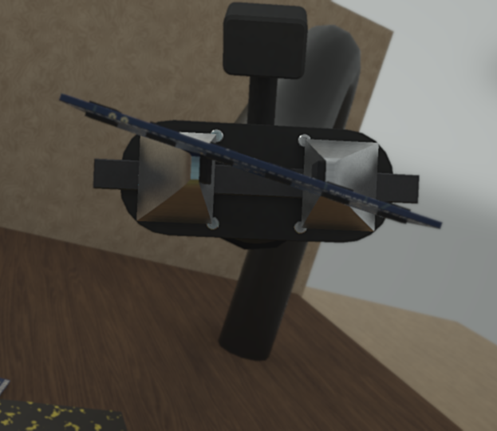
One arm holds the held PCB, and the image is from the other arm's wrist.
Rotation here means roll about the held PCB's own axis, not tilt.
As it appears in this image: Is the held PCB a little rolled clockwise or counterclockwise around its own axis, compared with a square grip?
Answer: Clockwise

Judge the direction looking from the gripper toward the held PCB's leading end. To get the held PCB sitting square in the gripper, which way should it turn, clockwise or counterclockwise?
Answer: Clockwise
